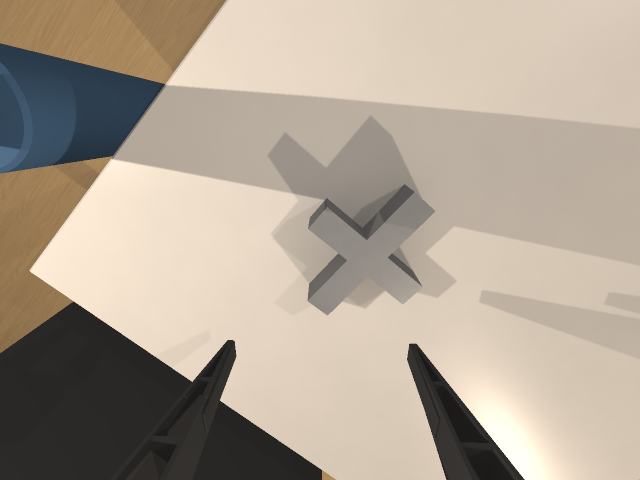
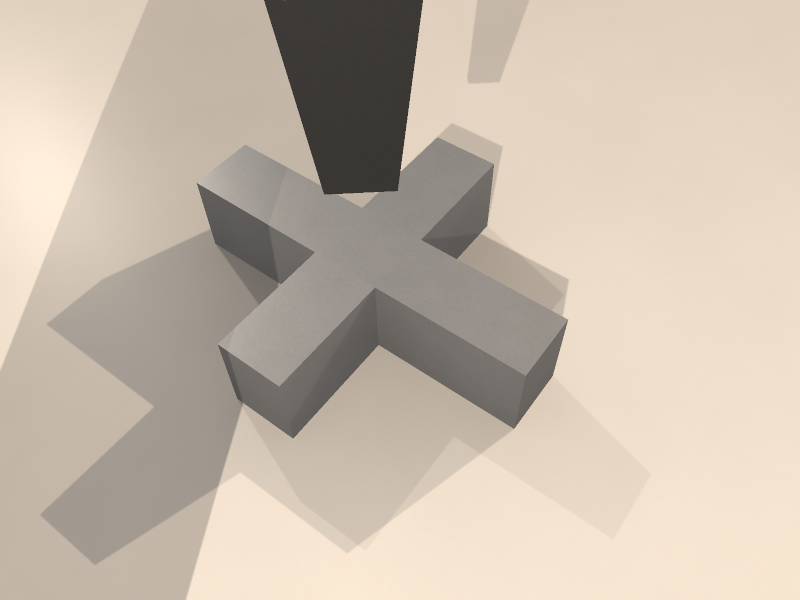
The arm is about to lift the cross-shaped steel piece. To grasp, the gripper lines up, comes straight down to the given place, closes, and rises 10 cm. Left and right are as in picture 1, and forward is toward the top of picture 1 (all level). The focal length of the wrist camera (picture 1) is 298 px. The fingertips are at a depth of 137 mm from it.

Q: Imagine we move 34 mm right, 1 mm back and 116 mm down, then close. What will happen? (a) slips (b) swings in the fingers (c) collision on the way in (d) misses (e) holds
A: e

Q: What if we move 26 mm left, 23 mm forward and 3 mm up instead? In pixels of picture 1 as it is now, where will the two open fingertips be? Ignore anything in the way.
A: [167, 310] and [354, 313]

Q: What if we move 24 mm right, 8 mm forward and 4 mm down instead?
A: [288, 329] and [460, 332]

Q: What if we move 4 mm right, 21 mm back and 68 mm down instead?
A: [271, 304] and [385, 305]

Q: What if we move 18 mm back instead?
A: [239, 378] and [403, 381]

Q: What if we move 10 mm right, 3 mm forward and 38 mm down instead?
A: [270, 297] and [408, 299]

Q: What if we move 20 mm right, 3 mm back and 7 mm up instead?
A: [276, 366] and [457, 369]

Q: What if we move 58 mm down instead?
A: [260, 284] and [384, 286]

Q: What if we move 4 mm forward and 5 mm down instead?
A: [237, 334] and [406, 337]
